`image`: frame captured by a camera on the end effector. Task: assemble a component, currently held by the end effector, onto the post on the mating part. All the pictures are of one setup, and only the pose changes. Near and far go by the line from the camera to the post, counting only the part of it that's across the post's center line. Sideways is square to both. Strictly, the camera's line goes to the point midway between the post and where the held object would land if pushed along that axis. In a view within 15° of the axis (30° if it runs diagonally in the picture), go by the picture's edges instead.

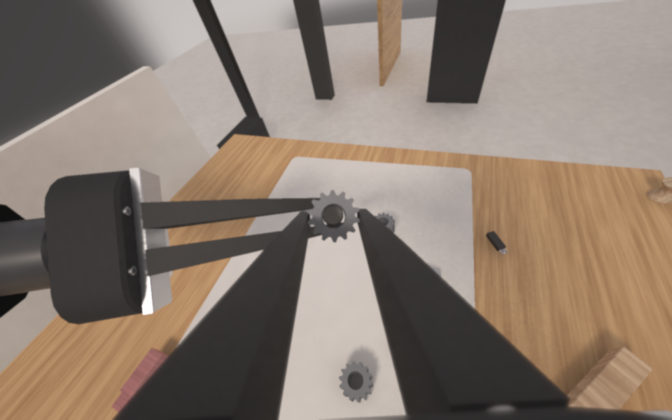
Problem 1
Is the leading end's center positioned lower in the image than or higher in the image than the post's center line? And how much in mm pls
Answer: Lower, 1.5 mm
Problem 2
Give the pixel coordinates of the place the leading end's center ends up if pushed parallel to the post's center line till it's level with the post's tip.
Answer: [333, 217]

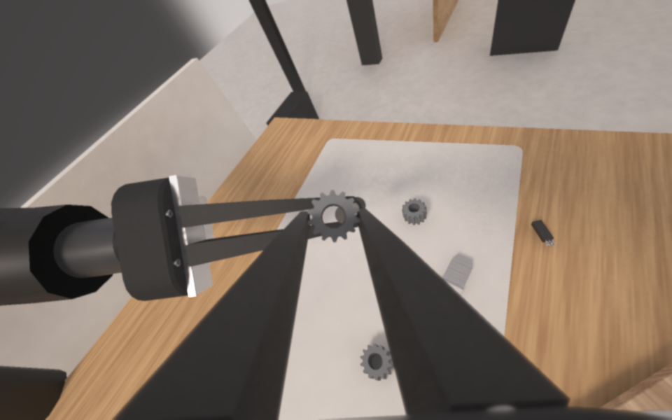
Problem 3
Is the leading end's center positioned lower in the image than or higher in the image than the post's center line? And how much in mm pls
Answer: Lower, 0.2 mm
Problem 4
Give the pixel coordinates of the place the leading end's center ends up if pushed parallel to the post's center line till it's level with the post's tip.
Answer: [337, 214]

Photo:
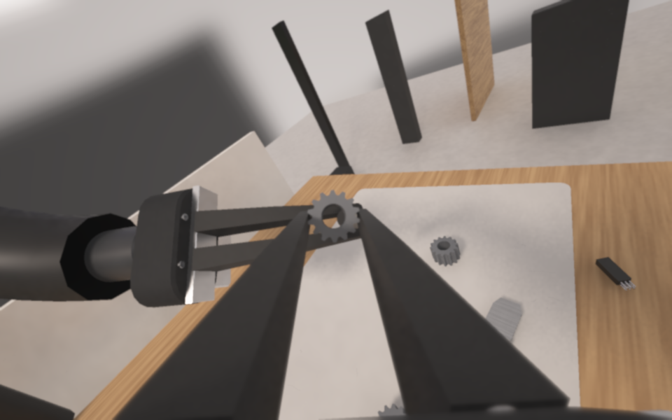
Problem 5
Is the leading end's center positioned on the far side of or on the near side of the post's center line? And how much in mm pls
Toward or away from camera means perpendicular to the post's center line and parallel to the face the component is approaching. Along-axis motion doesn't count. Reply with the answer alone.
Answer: Far side, 5.0 mm
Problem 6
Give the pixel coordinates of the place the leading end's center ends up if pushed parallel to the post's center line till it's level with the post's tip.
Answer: [337, 218]

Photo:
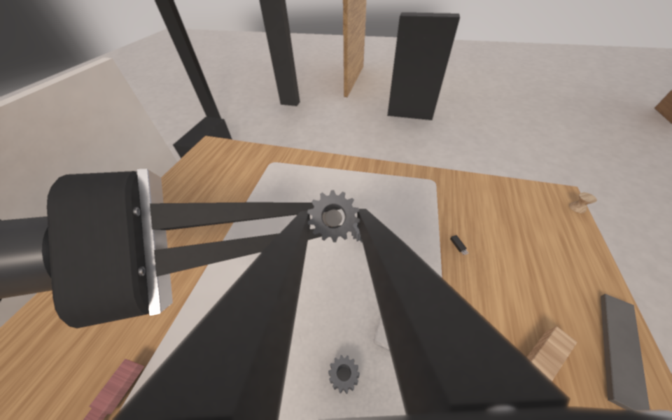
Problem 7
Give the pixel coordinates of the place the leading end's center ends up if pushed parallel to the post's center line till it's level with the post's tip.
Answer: [328, 218]

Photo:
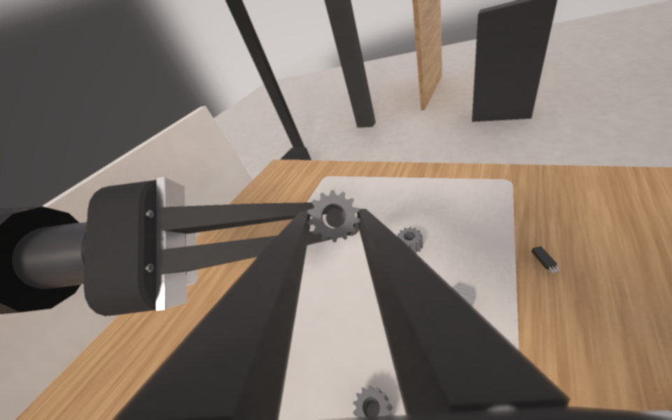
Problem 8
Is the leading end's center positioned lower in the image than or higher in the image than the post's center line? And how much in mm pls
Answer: 0.0 mm
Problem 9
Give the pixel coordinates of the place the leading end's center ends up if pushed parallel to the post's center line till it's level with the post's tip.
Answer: [334, 217]

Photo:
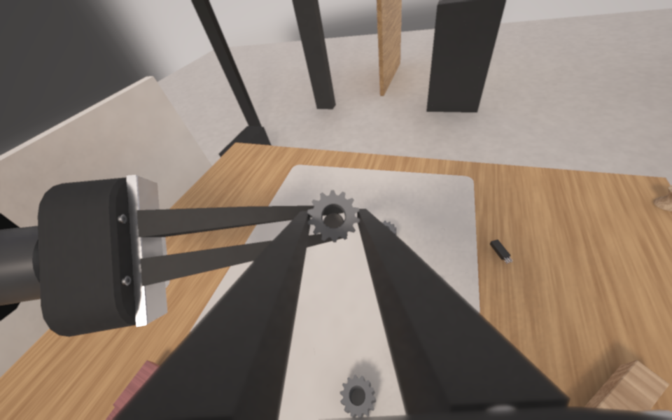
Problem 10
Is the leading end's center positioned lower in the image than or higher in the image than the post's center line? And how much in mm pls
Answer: Higher, 3.4 mm
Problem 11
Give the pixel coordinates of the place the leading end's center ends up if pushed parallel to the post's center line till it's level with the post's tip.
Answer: [333, 217]

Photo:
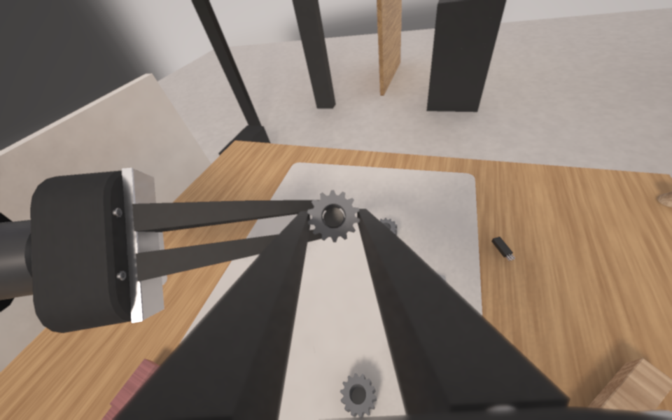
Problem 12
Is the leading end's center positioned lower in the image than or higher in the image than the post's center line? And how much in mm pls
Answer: 0.0 mm
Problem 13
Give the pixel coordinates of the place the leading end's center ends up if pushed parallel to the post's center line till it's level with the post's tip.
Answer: [333, 217]

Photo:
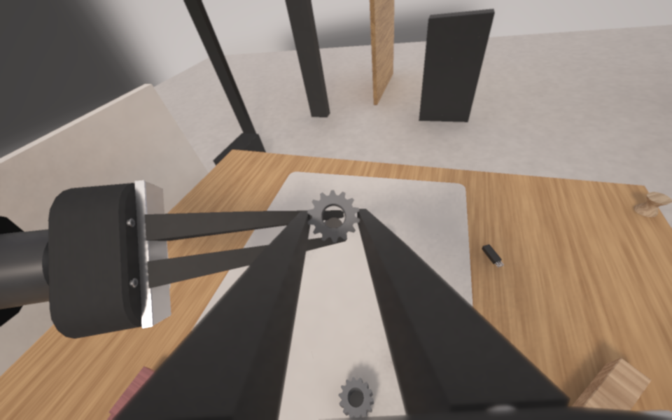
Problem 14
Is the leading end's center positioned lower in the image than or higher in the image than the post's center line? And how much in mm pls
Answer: Higher, 5.7 mm
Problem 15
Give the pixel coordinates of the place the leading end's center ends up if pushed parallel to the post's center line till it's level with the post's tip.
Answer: [333, 218]
